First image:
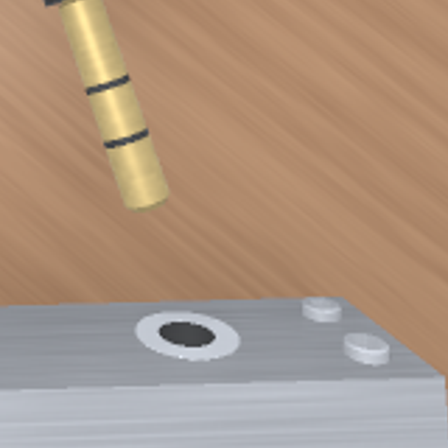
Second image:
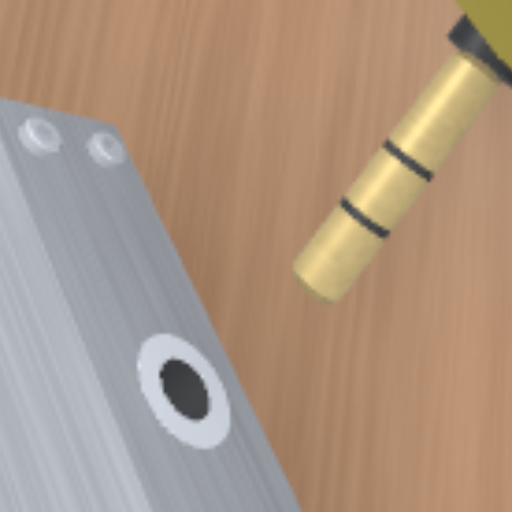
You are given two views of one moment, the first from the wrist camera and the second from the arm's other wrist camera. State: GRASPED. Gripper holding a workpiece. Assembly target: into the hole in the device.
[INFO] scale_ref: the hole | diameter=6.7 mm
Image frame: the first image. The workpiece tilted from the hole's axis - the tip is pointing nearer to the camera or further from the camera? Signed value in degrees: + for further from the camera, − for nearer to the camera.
-1
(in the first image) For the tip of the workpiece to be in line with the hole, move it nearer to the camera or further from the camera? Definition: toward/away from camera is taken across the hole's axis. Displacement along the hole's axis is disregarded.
Nearer
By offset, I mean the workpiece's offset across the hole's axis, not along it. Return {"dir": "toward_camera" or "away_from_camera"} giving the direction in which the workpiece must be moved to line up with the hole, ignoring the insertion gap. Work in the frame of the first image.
{"dir": "toward_camera"}
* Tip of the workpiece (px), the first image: (149, 206)
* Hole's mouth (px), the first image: (186, 334)
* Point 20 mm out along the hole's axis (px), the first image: (178, 165)
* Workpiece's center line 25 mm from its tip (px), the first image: (88, 29)
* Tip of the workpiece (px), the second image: (310, 290)
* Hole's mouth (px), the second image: (185, 389)
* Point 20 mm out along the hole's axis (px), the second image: (337, 266)
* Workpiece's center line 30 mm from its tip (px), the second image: (480, 62)
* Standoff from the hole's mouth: 13.1 mm
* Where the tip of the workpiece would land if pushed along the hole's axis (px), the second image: (219, 363)
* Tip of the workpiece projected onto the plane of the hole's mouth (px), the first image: (153, 308)
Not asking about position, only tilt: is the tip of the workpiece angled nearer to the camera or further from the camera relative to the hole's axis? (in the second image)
Nearer
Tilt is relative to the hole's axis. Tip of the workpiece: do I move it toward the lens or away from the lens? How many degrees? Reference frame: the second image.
Away from the lens, 10°
